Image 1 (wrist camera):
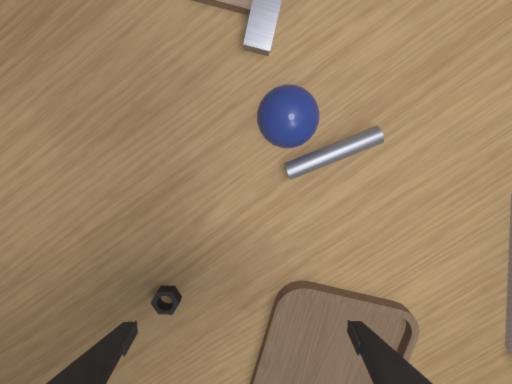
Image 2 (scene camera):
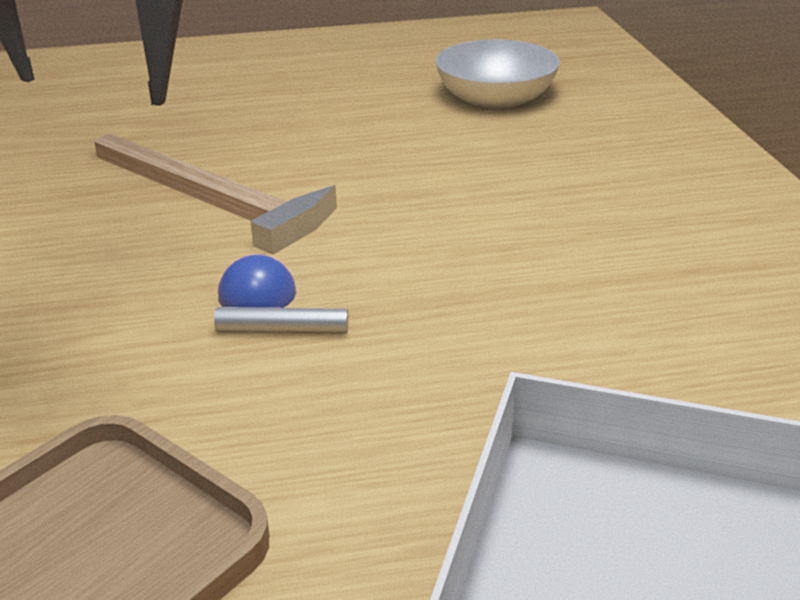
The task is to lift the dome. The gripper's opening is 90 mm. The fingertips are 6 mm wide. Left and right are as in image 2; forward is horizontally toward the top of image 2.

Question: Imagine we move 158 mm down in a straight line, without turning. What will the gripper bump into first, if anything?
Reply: Nothing
